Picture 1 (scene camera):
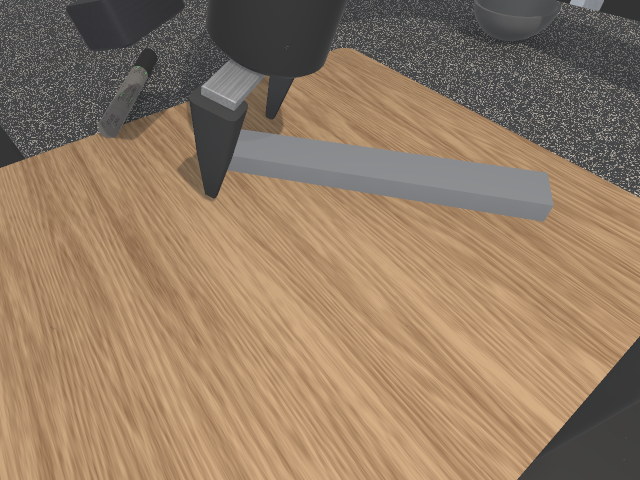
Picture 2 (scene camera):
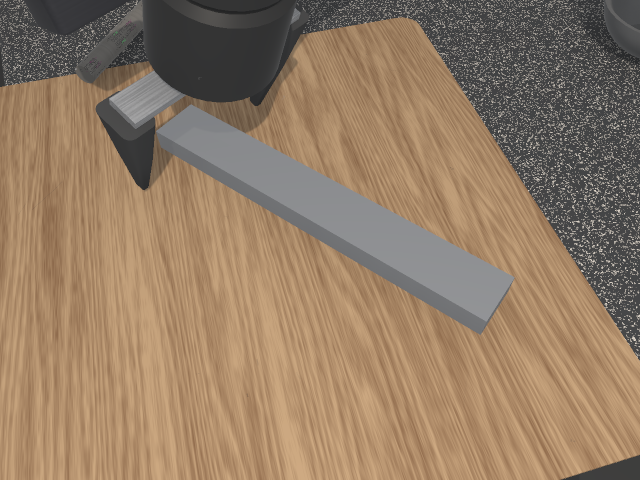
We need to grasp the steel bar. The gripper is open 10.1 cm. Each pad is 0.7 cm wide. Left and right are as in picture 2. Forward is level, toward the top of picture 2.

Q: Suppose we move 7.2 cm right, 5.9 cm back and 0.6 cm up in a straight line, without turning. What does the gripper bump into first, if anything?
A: Nothing
